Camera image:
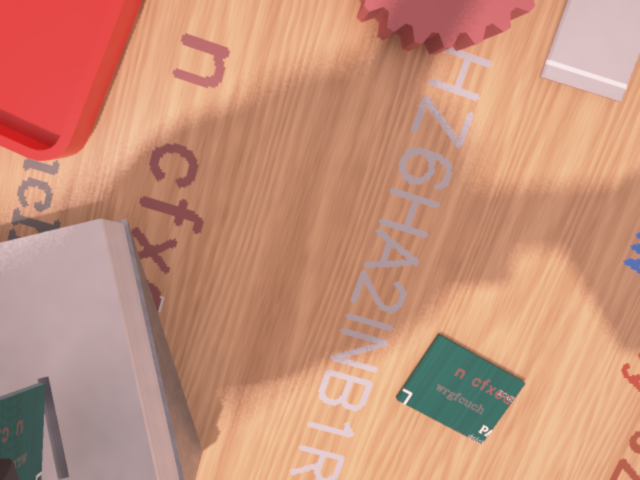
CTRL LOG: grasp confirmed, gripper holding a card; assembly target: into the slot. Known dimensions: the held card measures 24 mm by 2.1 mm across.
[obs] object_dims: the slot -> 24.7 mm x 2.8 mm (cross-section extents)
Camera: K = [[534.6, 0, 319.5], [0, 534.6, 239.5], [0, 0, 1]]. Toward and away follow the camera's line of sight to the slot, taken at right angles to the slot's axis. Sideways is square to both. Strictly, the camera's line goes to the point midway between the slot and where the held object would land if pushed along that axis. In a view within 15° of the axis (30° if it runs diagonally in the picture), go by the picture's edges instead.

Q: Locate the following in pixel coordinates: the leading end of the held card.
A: (38, 436)

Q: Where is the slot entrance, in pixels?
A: (53, 427)

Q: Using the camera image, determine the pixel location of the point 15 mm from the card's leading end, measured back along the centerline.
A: (6, 455)

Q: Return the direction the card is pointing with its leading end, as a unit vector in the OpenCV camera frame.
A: [-0.08, 0.11, 0.99]

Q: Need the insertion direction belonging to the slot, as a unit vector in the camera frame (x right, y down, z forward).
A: [0.02, 0.06, 1.00]

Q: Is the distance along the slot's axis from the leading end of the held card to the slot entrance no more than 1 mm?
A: No

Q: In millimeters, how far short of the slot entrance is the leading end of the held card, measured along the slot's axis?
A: 6 mm

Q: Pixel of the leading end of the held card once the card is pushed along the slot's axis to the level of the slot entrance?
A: (53, 428)

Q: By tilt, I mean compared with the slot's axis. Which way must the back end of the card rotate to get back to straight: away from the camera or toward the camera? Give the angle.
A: Away from the camera, 6°

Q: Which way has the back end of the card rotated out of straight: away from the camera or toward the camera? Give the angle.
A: Toward the camera, 6°

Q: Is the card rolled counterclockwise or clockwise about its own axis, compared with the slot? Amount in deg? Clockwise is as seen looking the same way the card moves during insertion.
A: Clockwise, 13 degrees

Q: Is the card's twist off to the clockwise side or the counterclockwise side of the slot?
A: clockwise
